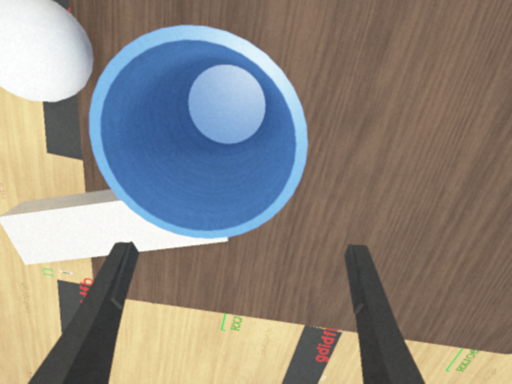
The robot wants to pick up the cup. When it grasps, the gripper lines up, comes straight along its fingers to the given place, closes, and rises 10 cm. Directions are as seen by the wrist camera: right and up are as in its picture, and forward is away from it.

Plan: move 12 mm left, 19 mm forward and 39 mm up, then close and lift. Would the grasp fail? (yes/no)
no

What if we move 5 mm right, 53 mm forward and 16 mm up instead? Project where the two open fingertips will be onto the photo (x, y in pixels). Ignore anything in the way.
[182, 200] and [327, 201]

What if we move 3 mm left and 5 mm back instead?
[123, 249] and [342, 252]

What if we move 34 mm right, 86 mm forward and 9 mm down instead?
[237, 236] and [359, 238]

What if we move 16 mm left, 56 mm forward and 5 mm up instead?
[147, 220] and [288, 221]

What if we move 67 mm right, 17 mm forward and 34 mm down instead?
[304, 316] and [490, 320]

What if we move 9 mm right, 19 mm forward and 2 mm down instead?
[172, 242] and [353, 245]

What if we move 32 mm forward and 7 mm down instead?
[161, 249] and [326, 252]
